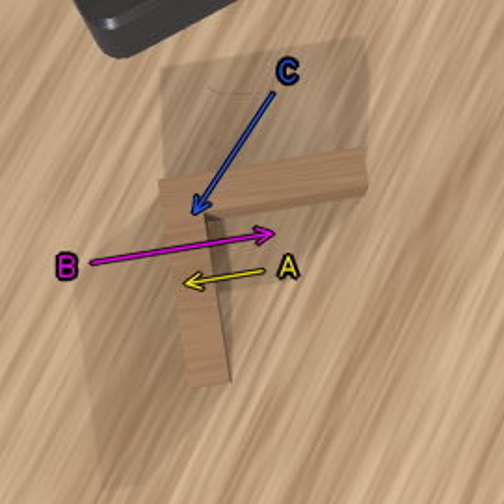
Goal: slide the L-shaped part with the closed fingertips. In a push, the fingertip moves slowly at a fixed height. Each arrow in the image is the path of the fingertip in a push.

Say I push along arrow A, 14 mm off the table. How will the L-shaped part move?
It slides, and turns clockwise by about 10° (seen from above).
